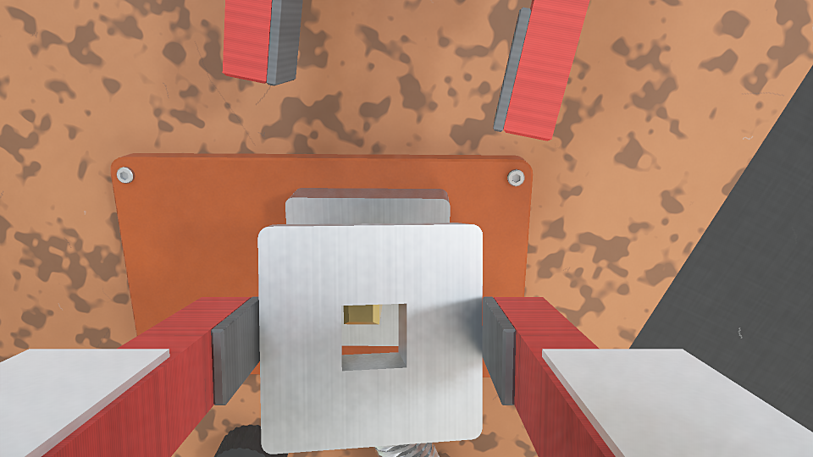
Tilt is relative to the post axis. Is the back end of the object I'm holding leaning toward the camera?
Yes.
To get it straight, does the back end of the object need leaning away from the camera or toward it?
Away from the camera
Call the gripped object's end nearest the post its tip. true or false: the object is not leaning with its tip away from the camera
false
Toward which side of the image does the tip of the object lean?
Left
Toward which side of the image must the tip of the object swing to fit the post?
Right
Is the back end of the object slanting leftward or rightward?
It slants rightward.
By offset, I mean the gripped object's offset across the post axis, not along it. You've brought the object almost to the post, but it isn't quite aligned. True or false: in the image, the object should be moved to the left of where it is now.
True
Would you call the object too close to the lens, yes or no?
Yes
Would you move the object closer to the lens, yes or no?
No
